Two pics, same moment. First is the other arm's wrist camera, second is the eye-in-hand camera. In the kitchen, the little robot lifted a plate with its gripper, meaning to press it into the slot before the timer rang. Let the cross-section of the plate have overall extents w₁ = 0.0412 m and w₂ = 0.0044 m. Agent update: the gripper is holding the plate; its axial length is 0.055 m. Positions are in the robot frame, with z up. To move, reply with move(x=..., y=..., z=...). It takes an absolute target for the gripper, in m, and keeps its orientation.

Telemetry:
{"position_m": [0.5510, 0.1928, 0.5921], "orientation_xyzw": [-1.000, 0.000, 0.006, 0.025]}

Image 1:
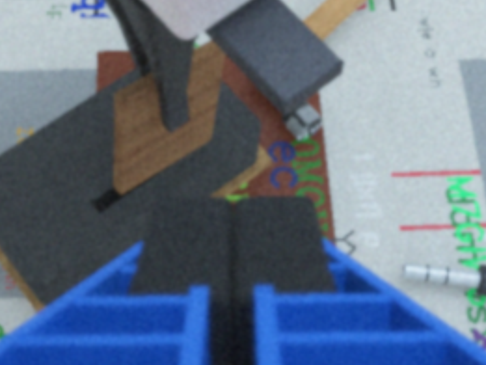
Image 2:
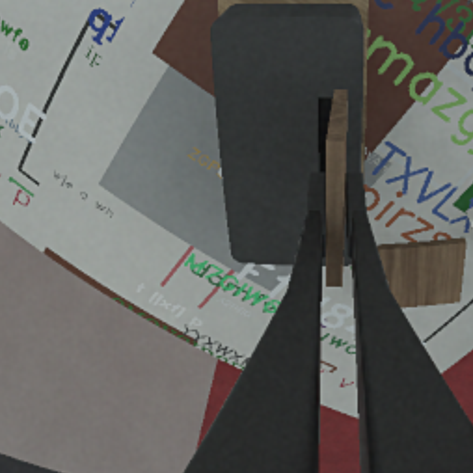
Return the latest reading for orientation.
[-1.000, 0.000, 0.006, 0.025]
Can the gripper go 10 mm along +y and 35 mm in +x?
move(x=0.5860, y=0.2028, z=0.5921)
